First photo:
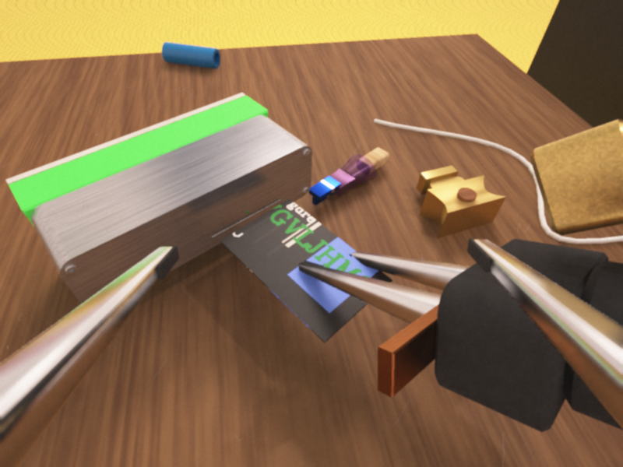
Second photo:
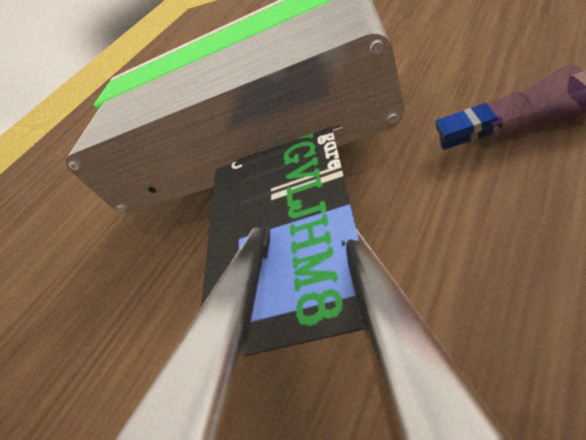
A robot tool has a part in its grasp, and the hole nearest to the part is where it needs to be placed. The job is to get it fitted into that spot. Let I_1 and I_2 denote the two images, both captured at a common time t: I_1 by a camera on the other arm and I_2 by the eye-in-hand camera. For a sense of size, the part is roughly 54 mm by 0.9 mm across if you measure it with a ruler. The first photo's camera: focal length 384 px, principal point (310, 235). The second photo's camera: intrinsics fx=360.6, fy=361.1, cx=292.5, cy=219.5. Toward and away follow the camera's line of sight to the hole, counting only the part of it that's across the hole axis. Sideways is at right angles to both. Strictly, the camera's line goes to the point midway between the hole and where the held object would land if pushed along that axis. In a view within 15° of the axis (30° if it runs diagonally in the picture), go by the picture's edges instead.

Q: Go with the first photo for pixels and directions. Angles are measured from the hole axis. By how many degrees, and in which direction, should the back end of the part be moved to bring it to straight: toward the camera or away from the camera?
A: 4°, toward the camera
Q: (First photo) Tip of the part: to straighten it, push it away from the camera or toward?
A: Away
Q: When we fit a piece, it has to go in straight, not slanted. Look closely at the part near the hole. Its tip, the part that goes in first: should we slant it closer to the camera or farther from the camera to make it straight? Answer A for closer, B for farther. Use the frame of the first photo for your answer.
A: B
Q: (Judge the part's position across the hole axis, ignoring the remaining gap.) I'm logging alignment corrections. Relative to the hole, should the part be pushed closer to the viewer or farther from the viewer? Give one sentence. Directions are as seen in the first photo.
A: It should be pushed farther from the viewer.
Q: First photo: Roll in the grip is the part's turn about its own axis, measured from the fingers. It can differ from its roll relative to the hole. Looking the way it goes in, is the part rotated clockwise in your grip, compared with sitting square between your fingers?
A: No
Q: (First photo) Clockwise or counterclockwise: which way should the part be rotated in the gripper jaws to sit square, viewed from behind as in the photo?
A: Clockwise
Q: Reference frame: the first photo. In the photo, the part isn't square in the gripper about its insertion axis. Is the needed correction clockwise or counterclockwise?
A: Clockwise
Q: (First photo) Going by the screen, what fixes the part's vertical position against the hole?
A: Bring it lower
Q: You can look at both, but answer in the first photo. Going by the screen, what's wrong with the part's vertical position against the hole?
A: It's high
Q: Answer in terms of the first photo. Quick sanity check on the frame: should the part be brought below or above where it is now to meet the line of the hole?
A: Below
